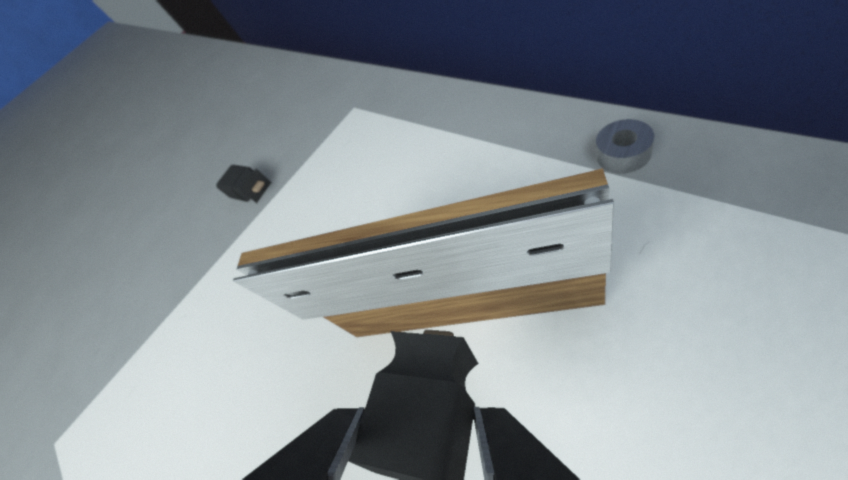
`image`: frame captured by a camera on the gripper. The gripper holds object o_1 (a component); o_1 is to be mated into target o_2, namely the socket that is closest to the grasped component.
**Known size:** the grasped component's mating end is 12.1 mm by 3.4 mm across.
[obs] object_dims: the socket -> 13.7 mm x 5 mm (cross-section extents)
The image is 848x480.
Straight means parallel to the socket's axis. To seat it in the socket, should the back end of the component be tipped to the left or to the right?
right

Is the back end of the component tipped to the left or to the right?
left

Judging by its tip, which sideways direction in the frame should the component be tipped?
Left

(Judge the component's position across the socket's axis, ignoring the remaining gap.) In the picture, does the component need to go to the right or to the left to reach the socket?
It needs to go to the left.

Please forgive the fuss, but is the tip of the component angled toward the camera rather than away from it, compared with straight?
No

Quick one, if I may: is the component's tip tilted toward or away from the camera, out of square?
Away

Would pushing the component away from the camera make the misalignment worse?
No

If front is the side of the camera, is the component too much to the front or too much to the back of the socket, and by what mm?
Too much to the front, 8 mm.

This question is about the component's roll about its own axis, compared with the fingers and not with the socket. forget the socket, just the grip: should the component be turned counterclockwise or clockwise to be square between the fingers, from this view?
clockwise
